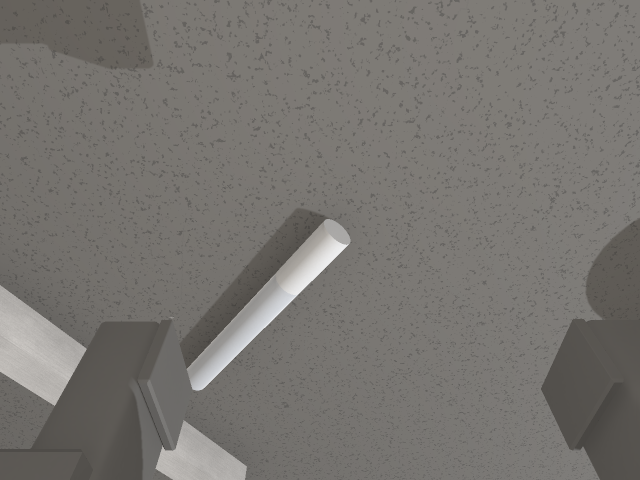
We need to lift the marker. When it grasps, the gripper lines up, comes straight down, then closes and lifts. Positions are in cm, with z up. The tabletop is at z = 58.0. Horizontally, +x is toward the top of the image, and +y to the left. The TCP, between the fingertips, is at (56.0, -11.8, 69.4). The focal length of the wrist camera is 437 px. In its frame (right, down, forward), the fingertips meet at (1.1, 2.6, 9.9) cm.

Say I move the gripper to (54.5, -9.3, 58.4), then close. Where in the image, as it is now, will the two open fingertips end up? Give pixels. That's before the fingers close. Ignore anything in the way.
(195, 184) and (381, 183)

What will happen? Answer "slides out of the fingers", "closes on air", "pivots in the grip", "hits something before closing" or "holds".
closes on air

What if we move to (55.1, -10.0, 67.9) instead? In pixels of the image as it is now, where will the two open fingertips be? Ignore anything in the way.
(134, 334) and (449, 333)
